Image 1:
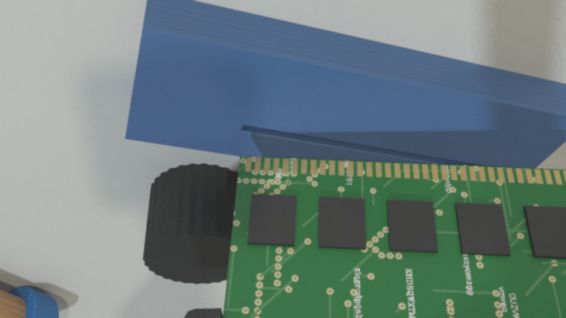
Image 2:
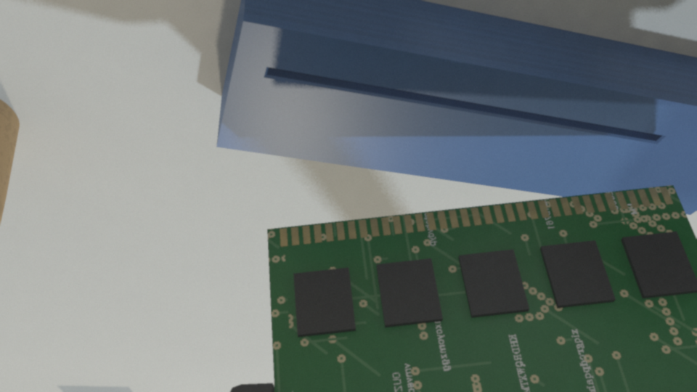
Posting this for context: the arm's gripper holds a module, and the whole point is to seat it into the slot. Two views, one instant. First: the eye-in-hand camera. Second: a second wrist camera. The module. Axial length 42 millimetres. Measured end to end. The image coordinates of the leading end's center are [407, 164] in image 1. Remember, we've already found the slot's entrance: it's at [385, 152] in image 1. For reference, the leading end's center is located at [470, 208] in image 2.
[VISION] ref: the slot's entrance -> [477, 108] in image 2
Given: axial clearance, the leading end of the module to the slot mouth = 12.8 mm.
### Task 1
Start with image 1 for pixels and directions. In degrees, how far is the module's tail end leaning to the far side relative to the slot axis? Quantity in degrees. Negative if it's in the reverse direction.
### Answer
2
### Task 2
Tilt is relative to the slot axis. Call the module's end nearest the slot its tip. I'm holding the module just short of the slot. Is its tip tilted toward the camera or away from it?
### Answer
Toward the camera.
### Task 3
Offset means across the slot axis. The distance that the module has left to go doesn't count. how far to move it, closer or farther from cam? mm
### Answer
farther, 12 mm
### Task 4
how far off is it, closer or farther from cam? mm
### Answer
closer, 12 mm
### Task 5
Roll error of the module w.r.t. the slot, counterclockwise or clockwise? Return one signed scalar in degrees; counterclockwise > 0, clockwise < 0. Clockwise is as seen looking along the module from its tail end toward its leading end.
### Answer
18
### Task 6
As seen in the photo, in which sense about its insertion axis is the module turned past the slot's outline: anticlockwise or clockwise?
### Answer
anticlockwise
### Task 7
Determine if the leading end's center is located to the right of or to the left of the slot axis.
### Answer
Right
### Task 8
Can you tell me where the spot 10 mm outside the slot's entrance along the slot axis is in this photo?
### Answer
[392, 185]
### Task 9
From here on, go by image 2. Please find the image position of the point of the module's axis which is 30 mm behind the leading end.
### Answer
[509, 370]
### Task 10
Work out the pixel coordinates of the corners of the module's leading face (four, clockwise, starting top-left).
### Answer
[275, 227], [664, 185], [661, 190], [276, 232]
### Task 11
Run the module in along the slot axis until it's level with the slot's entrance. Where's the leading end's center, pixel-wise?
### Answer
[464, 148]
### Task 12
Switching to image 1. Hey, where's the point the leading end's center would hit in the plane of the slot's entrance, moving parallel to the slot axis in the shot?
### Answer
[397, 119]
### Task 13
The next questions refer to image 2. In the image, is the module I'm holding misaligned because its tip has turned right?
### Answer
No
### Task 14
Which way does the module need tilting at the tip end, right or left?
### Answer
Right
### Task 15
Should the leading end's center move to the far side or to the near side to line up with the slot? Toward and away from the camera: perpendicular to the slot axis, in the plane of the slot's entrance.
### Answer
Near side
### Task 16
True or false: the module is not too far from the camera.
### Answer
False
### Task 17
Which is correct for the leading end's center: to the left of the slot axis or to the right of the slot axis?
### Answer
Left
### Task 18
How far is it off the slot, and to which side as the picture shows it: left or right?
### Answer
3 mm to the left
